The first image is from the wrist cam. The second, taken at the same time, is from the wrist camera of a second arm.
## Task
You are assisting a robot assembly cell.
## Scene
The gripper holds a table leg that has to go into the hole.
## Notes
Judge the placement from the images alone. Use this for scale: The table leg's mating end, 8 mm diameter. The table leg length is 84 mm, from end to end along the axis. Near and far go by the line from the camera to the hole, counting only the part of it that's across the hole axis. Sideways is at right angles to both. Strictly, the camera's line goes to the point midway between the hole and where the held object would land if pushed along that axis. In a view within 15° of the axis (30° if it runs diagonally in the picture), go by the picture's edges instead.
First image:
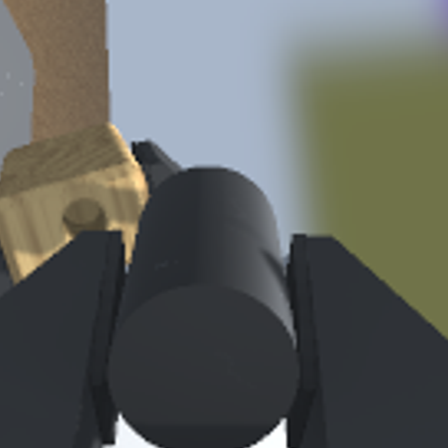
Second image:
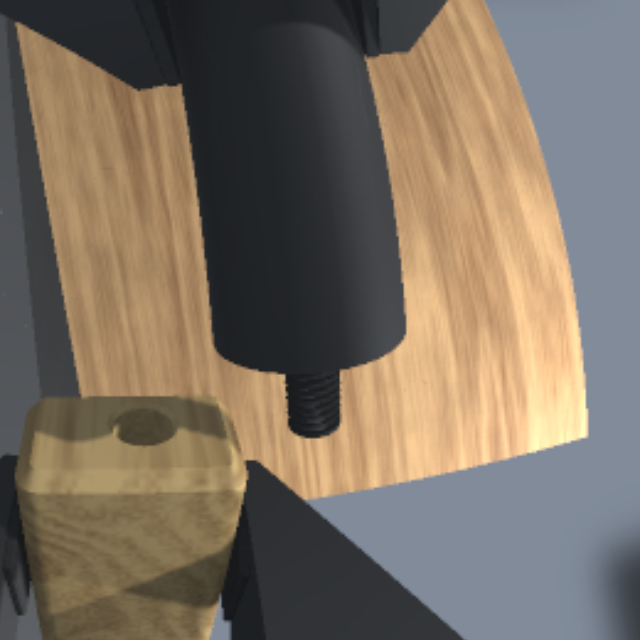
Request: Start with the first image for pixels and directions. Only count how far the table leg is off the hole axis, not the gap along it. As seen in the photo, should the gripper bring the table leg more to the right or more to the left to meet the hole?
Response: It should bring it more to the left.

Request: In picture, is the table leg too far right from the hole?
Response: Yes

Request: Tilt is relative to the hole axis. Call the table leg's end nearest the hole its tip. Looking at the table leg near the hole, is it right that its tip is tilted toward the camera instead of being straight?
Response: No

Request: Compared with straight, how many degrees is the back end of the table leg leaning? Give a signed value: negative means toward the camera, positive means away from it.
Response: -11°

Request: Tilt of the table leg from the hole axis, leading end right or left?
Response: Right

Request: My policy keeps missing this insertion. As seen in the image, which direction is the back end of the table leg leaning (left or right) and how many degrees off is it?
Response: Left, 9 degrees
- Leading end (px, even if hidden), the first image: (207, 220)
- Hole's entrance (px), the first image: (84, 222)
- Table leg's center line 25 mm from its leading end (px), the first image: (207, 246)
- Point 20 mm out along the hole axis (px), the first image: (91, 254)
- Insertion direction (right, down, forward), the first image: [-0.15, -0.13, 0.98]
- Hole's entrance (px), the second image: (143, 423)
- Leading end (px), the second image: (314, 424)
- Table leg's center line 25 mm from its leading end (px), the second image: (302, 254)
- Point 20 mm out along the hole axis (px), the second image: (145, 302)
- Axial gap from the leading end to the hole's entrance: 3.4 mm
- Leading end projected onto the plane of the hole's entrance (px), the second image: (309, 443)
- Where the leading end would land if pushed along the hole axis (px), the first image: (204, 215)

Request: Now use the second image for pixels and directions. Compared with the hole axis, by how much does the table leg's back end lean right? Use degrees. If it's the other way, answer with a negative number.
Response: -13

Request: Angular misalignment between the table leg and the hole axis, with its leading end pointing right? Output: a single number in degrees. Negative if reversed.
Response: 13
